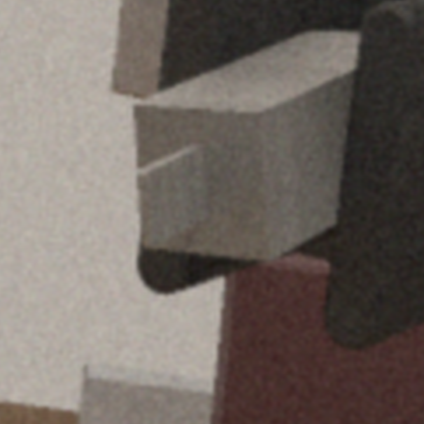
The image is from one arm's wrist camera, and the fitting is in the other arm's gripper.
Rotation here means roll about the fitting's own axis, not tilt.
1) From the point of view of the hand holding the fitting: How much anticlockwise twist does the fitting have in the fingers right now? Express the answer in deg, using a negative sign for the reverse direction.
-8.6
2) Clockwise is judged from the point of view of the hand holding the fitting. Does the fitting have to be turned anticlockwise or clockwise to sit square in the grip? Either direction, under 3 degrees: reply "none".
anticlockwise
